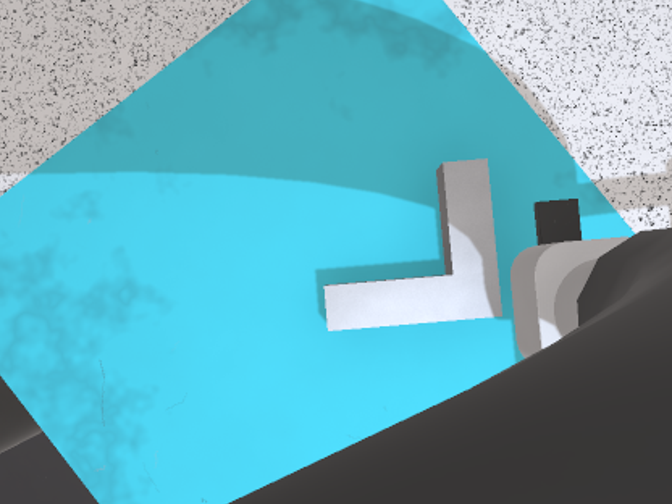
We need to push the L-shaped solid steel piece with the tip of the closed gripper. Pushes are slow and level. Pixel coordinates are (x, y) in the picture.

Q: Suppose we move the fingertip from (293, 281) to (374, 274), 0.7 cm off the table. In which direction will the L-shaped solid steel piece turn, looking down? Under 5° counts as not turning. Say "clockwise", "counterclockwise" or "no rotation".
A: no rotation

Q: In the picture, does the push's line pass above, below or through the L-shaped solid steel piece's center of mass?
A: Through it

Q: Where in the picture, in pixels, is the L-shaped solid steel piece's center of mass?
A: (432, 267)

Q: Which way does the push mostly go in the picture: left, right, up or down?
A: right
